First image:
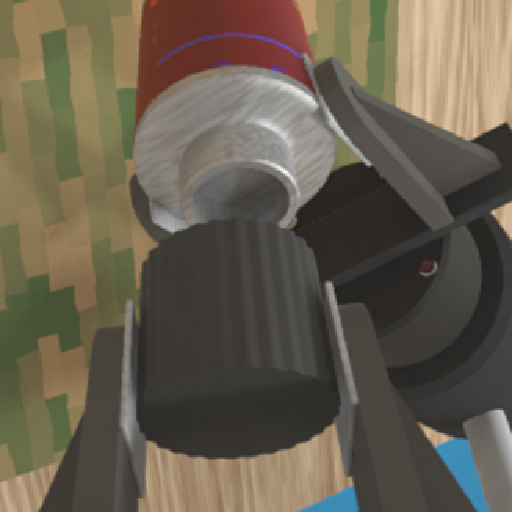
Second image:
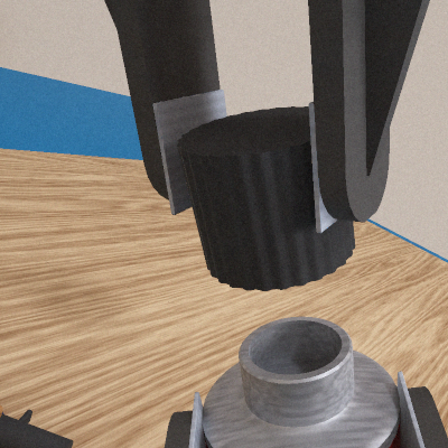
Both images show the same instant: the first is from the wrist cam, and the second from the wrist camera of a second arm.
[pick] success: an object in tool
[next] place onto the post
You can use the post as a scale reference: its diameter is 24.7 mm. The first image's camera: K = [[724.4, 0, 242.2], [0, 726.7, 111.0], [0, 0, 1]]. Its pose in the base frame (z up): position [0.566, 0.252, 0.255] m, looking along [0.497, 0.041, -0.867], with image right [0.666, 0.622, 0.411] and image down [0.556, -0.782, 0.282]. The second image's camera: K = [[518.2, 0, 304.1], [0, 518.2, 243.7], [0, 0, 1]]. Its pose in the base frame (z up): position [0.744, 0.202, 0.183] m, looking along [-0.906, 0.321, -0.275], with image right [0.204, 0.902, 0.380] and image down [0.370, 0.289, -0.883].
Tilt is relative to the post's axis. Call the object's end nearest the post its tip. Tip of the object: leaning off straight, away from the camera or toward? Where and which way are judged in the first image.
Toward
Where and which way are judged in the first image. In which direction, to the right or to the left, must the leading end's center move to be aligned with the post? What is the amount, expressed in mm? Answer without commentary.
3.5 mm right
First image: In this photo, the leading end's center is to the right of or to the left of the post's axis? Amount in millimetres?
3.5 mm left
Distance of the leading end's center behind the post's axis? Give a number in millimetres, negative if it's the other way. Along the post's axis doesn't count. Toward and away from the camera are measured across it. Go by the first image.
-3.9
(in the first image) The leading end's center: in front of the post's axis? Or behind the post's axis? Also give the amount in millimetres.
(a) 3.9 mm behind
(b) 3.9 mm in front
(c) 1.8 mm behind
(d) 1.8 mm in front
b
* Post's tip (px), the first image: [240, 204]
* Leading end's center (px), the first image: [228, 273]
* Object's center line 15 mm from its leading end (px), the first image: [234, 350]
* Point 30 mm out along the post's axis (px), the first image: [254, 329]
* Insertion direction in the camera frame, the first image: [-0.08, -0.61, 0.79]
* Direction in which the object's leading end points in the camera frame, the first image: [-0.08, -0.68, 0.73]
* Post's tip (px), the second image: [295, 345]
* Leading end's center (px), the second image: [280, 249]
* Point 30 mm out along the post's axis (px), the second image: [282, 215]
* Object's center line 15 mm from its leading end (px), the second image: [269, 183]
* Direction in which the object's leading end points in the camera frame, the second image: [0.13, 0.88, 0.46]
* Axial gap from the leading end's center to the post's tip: 20.5 mm
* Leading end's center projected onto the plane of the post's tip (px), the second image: [289, 332]
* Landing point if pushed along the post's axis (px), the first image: [222, 192]
